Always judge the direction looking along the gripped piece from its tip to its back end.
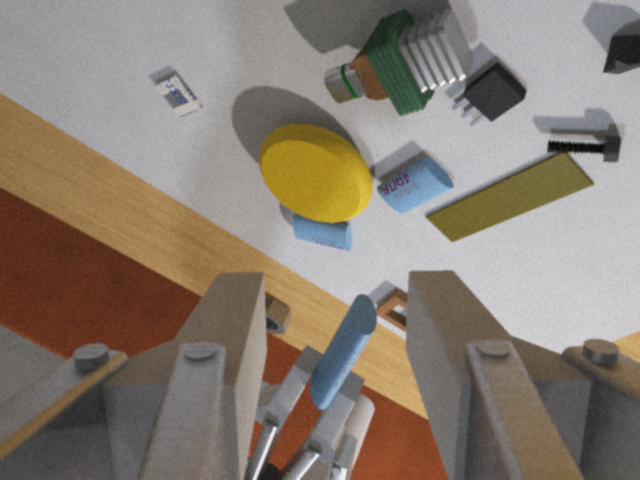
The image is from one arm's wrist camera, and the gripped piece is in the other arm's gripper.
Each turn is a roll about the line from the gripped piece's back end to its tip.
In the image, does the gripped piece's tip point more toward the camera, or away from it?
Toward
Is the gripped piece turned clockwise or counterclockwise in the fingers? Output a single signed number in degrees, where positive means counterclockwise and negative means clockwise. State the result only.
16
